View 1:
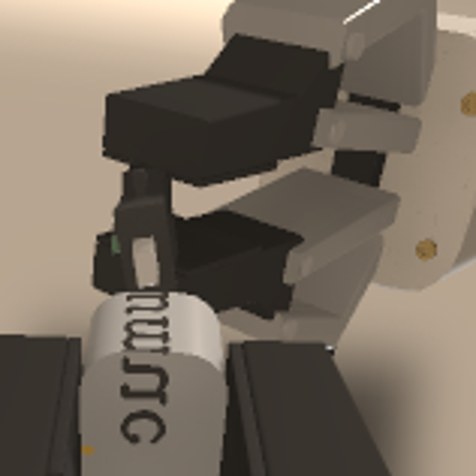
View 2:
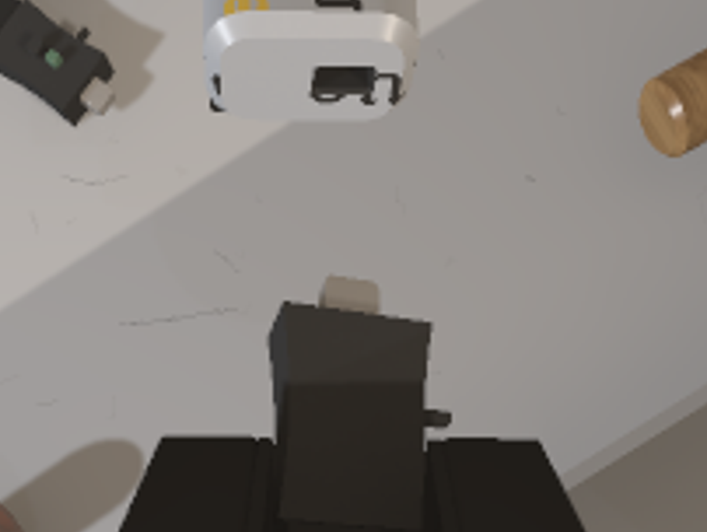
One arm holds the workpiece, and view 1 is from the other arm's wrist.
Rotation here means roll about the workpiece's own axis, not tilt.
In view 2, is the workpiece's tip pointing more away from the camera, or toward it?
Away

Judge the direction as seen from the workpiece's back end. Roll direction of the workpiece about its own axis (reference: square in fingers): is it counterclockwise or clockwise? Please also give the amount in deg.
Clockwise, 15.0°
